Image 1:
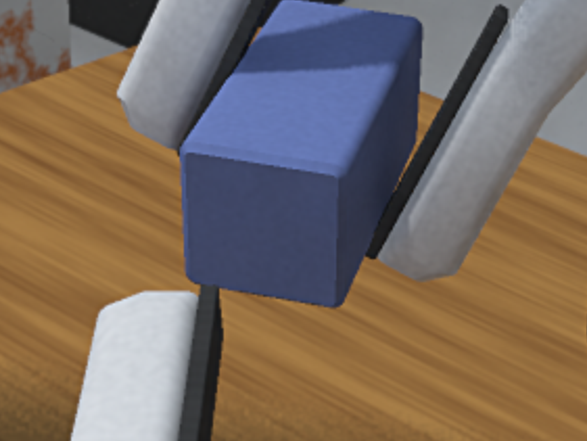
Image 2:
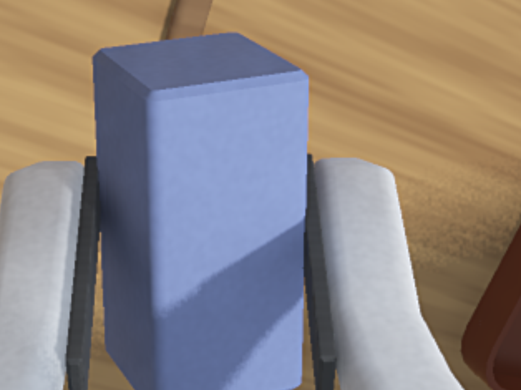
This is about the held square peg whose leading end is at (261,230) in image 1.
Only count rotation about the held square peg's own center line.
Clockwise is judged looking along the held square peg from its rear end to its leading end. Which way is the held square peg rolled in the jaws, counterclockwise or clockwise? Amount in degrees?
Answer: 23° clockwise
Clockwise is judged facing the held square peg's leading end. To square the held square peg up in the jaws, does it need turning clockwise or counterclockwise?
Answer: Clockwise
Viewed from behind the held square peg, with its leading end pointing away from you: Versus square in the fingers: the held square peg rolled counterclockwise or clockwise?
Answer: Clockwise
